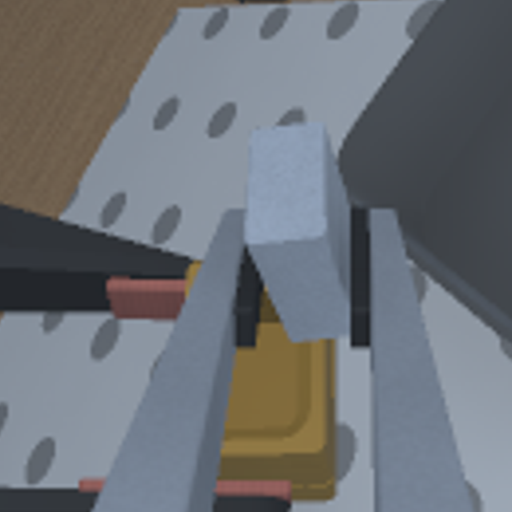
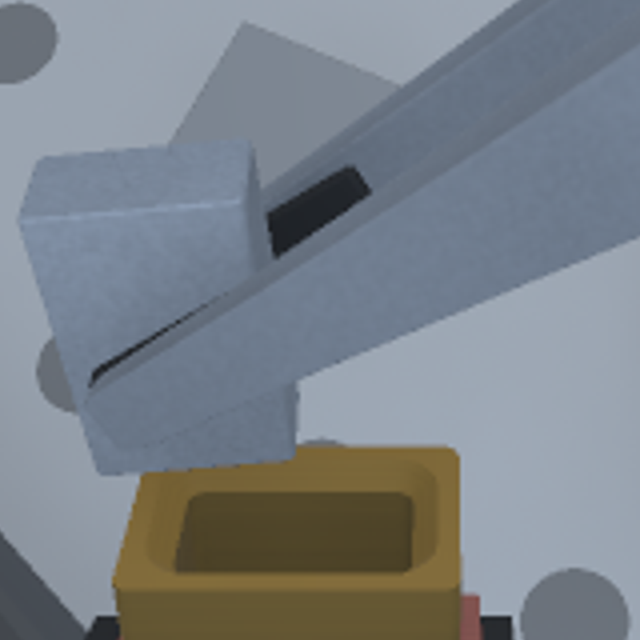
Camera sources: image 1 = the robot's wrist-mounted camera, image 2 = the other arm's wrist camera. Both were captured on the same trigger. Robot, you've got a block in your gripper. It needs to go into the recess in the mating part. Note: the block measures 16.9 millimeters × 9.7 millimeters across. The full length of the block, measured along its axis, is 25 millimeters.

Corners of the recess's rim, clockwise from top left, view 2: [188, 471], [413, 471], [411, 558], [167, 558]
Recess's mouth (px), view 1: [252, 351]
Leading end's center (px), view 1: [324, 283]
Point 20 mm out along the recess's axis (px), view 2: [280, 295]
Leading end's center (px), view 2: [200, 433]
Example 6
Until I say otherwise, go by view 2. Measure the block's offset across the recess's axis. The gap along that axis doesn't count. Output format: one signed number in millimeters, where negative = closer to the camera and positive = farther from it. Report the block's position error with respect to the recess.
11.0
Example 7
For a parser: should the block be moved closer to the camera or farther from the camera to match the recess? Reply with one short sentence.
It should be moved closer to the camera.
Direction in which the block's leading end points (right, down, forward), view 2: [0.09, 0.75, 0.66]
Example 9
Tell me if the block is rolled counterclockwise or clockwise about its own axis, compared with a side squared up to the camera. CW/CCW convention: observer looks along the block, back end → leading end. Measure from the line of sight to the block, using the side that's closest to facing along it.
Clockwise
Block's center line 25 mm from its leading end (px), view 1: [285, 180]
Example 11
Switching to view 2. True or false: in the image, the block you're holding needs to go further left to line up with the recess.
False
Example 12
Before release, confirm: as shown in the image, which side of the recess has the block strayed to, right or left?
Left
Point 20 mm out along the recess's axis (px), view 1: [230, 288]
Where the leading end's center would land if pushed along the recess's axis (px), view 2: [202, 446]
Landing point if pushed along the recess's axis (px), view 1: [325, 287]
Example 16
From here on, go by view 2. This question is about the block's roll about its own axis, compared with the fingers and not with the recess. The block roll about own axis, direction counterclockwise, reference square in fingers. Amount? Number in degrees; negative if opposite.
1
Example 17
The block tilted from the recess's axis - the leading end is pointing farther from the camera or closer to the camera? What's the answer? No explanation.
Farther
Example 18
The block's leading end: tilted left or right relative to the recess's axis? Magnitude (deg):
Right, 6°
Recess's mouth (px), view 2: [295, 513]
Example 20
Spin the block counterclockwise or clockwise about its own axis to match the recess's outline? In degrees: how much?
Clockwise, 1°
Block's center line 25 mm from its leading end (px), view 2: [137, 179]
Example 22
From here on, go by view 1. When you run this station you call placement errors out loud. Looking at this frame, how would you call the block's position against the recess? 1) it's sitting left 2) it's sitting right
2
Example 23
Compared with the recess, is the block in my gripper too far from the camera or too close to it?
It's too far from the camera.
